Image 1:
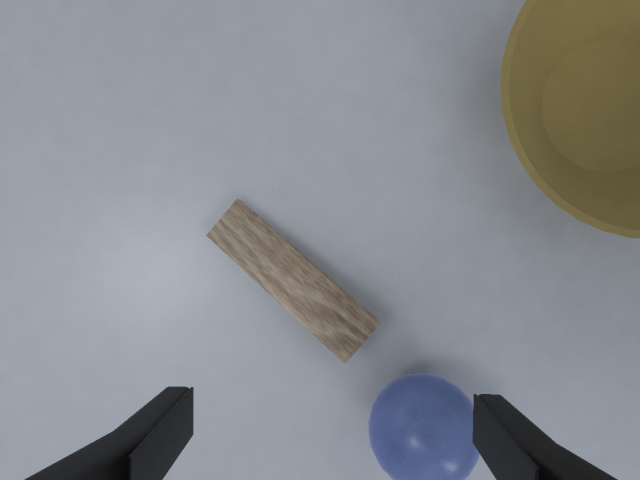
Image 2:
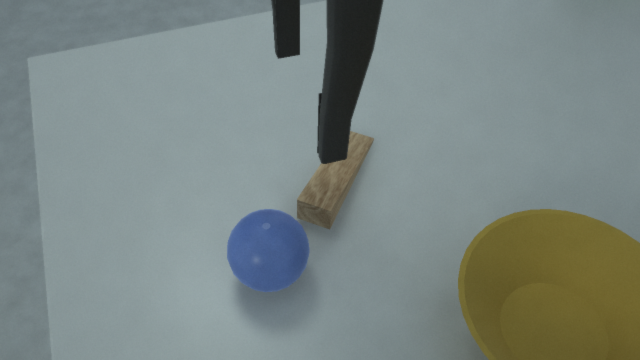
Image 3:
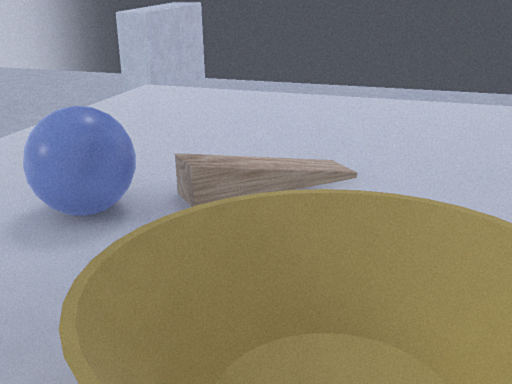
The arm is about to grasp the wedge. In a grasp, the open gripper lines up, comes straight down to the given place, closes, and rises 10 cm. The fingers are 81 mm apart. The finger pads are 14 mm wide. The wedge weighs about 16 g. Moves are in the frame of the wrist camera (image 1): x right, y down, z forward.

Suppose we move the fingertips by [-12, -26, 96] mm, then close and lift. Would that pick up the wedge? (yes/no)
yes
